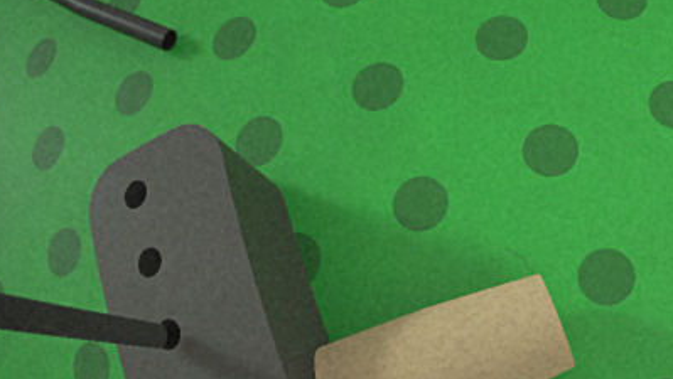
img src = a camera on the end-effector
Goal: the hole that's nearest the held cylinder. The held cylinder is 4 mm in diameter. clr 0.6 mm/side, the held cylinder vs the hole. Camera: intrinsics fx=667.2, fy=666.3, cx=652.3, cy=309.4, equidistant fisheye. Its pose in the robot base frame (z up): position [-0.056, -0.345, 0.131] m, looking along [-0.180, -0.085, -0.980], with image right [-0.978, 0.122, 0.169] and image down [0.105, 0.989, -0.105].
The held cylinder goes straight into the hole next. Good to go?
Yes. It's lined up and straight, so push it straight in.
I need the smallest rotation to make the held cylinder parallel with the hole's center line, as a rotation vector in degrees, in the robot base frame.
[0, 0, 0]
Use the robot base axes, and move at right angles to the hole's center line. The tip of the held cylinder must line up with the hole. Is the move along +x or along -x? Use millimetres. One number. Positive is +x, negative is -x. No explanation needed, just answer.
0
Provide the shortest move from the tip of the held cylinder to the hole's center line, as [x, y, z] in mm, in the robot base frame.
[-0.3, -0.4, 0.0]
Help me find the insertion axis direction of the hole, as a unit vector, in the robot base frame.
[0.00, 0.00, -1.00]
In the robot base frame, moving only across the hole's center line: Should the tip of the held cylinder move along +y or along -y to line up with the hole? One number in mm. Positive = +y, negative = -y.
0
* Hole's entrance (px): (168, 334)
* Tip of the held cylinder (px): (158, 335)
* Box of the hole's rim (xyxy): [155, 318, 180, 350]
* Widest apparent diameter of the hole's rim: 32 px
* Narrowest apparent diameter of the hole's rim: 25 px
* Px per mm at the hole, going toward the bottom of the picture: 6.2
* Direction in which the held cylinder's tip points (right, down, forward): [-0.17, 0.11, 0.98]
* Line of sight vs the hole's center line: 32°
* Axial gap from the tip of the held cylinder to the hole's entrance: 3 mm
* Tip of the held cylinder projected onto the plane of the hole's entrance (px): (166, 337)
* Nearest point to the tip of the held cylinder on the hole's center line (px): (159, 333)
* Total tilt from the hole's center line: 0°
